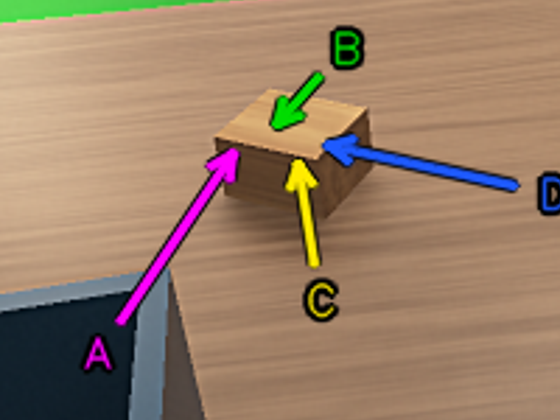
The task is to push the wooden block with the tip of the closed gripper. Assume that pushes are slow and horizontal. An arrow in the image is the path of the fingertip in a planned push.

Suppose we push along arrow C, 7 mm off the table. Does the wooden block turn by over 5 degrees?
Yes.
